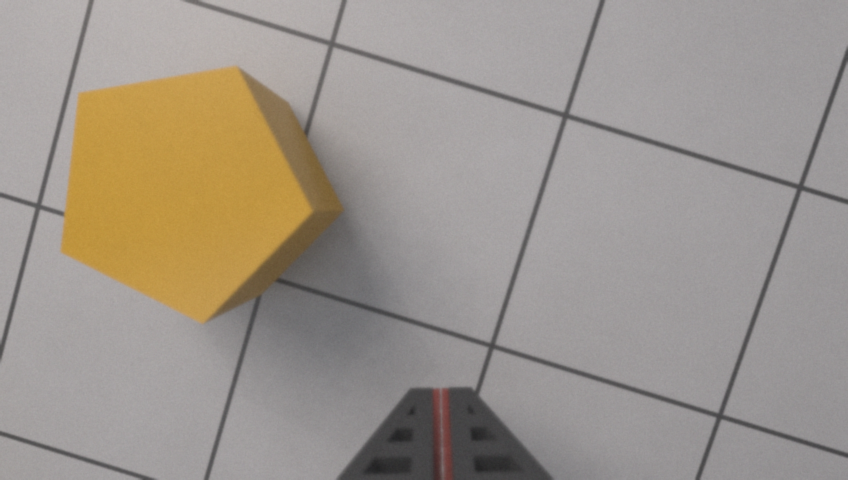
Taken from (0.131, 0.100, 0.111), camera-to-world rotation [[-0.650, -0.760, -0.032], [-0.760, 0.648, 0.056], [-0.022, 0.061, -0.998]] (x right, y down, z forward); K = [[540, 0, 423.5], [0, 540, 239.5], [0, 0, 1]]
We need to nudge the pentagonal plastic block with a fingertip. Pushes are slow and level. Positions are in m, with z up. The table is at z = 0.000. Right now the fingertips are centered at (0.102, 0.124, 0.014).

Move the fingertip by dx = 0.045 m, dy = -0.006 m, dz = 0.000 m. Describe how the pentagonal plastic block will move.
It slides, and turns counterclockwise by about 15° (seen from above).

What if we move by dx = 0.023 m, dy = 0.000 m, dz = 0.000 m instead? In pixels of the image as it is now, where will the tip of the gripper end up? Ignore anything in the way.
(359, 320)

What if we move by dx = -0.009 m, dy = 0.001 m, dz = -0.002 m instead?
(469, 448)

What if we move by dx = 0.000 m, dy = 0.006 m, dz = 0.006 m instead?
(416, 448)
